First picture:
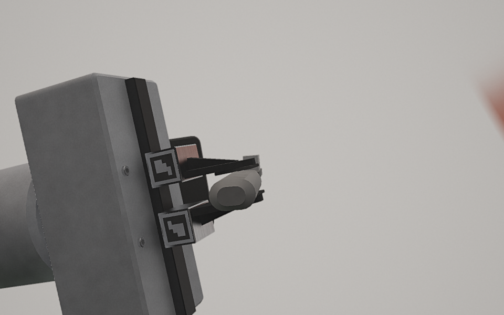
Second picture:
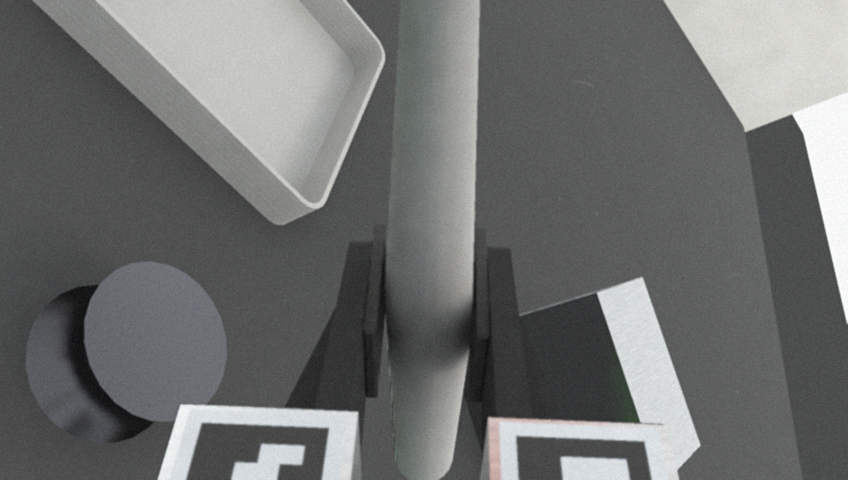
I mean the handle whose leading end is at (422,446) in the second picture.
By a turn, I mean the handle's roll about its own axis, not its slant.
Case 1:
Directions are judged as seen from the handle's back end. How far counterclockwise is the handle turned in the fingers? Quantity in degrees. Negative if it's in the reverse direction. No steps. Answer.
8
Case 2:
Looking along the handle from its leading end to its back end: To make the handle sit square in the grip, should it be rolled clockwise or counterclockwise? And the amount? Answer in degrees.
8° counterclockwise
